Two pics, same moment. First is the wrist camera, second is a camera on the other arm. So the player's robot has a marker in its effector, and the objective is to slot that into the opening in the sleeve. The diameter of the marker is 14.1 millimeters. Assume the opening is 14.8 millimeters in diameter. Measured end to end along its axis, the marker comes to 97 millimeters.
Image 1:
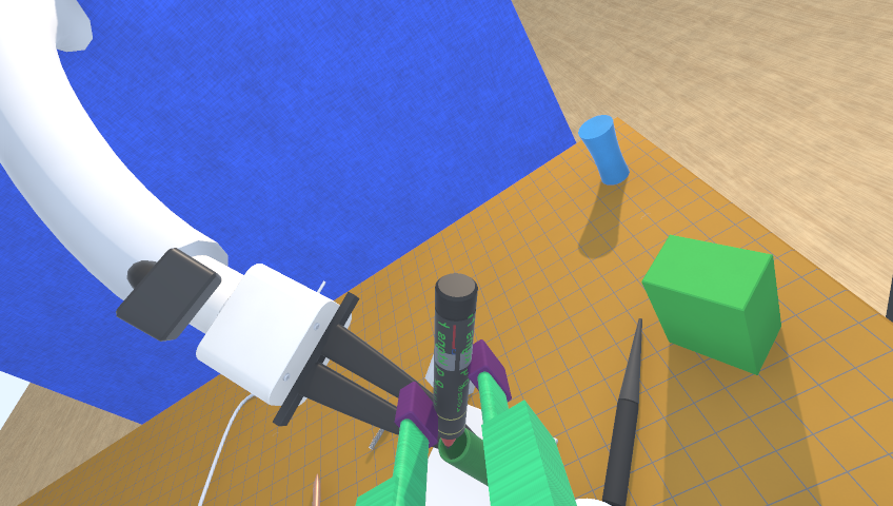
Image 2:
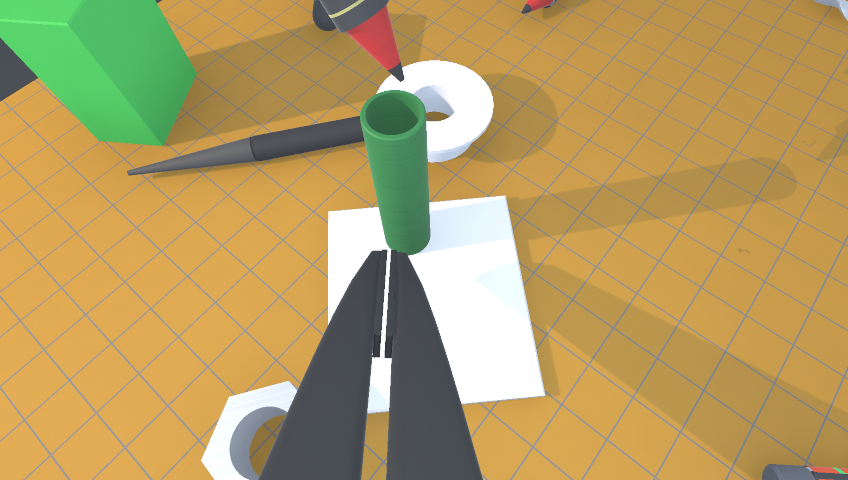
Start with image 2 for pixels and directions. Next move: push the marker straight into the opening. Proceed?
Not yet. Tilt the marker's rear end 25° to the right and 25° nearer to the camera, pivoting on its leading end. Move the marker 3.4 mm to the left and 3.8 mm nearer to the camera. Then guide it straight in.
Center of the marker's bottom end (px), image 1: x=447, y=447
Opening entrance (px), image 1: x=453, y=442
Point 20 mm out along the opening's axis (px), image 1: x=430, y=428
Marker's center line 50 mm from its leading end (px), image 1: x=451, y=376
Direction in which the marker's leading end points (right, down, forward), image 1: [-0.03, 0.81, 0.59]
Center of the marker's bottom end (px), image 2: x=402, y=80
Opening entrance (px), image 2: x=392, y=113
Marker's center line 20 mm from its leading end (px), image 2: x=359, y=6
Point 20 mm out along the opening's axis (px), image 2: x=385, y=53
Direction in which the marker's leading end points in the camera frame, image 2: [0.48, 0.68, 0.56]
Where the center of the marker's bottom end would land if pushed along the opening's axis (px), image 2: x=404, y=101
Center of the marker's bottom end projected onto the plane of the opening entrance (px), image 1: x=456, y=452
